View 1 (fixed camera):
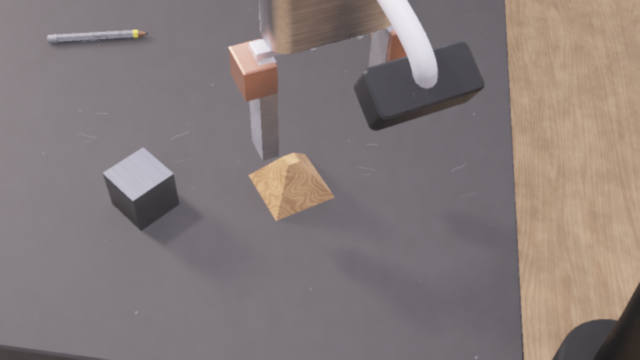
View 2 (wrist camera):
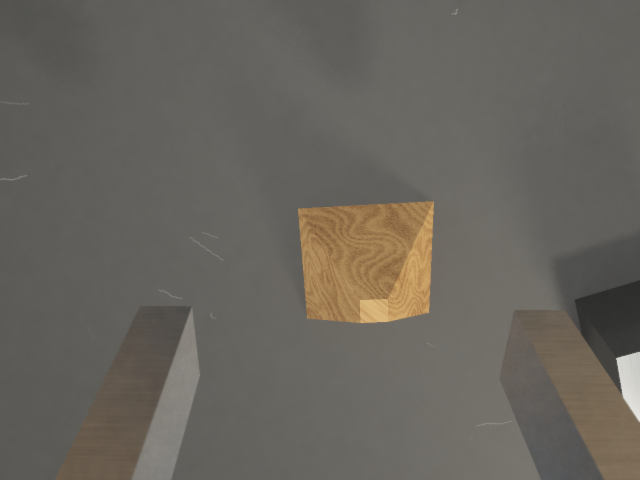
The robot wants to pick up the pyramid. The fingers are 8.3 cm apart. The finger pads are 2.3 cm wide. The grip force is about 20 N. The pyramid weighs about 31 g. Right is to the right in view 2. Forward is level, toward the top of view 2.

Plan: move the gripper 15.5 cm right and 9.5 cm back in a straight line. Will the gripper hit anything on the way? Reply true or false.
false
